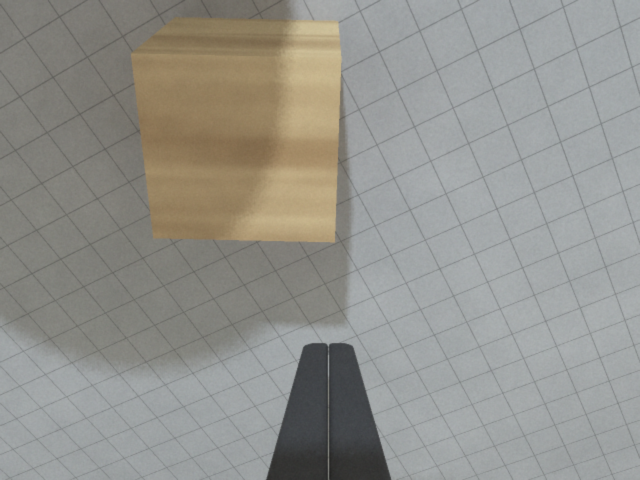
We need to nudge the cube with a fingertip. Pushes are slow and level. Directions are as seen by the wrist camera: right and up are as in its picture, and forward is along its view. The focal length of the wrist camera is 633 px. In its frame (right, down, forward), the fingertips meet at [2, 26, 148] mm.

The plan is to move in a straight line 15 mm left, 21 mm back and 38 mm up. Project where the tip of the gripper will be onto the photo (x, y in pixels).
[256, 179]

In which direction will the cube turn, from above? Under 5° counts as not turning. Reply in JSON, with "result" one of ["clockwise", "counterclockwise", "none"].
{"result": "none"}

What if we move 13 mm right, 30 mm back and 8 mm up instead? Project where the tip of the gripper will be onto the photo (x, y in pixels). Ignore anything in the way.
[398, 335]

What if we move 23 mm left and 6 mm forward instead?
[233, 345]

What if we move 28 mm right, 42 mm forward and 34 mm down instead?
[421, 438]
